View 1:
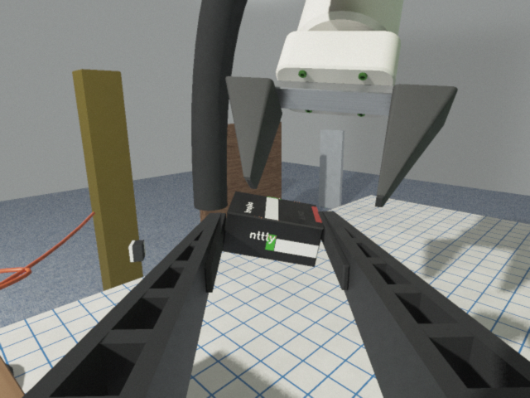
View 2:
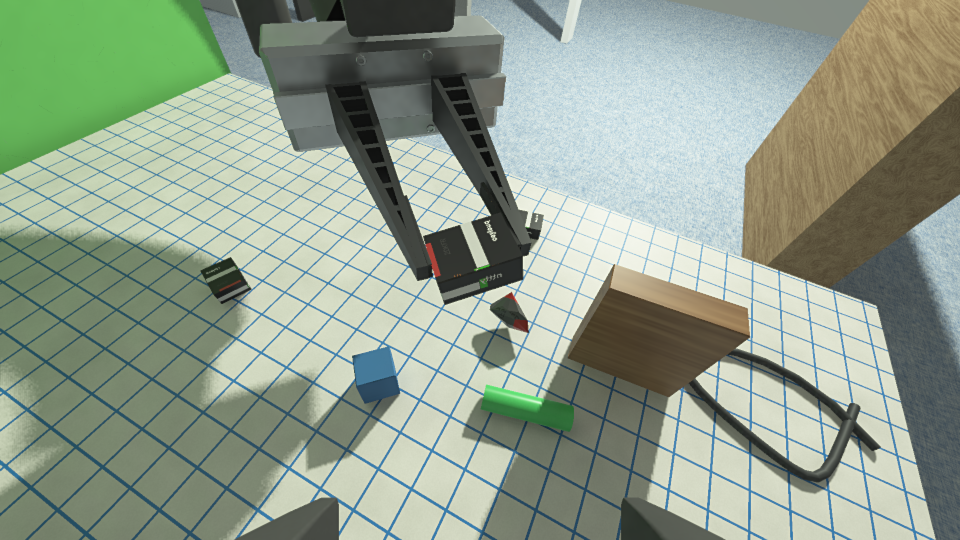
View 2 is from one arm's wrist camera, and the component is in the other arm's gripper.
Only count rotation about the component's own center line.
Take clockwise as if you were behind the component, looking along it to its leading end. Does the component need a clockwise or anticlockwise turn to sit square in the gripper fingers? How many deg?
10 deg anticlockwise
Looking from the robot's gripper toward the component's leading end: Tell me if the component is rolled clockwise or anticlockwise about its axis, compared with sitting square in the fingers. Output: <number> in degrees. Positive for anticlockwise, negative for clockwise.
-10
